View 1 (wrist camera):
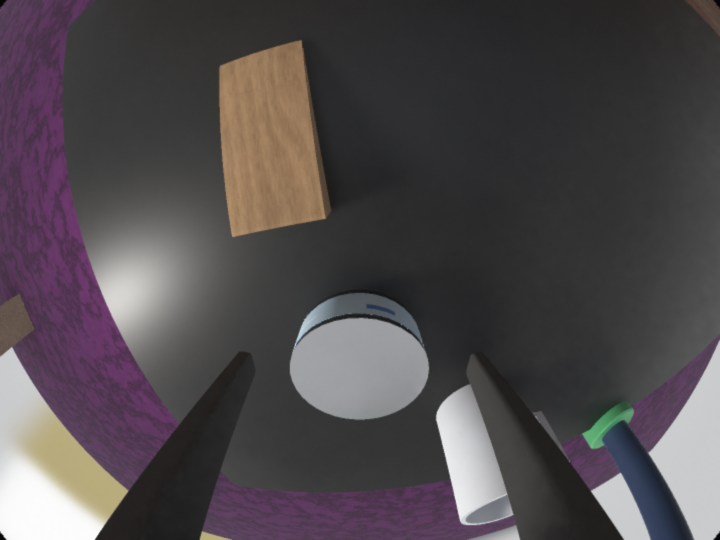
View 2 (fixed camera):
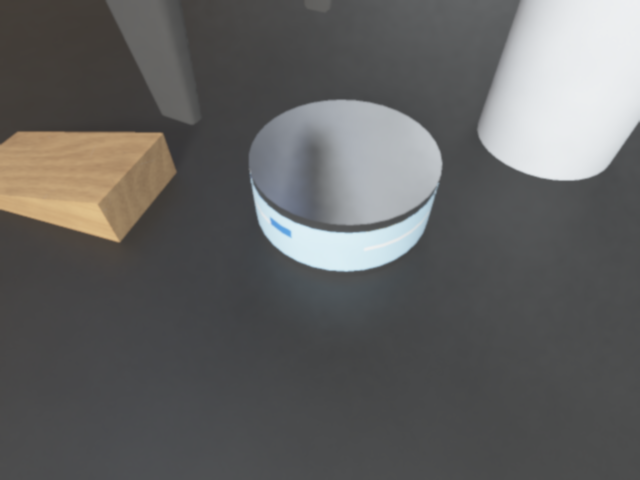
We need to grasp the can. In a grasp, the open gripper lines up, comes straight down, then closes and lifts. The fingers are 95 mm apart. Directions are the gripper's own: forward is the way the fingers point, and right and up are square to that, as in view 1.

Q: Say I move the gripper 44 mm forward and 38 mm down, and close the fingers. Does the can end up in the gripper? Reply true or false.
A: true

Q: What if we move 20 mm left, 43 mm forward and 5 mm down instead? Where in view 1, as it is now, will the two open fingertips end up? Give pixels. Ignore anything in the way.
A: (248, 320) and (410, 323)

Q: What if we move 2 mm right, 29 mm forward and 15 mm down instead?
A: (279, 350) and (450, 350)
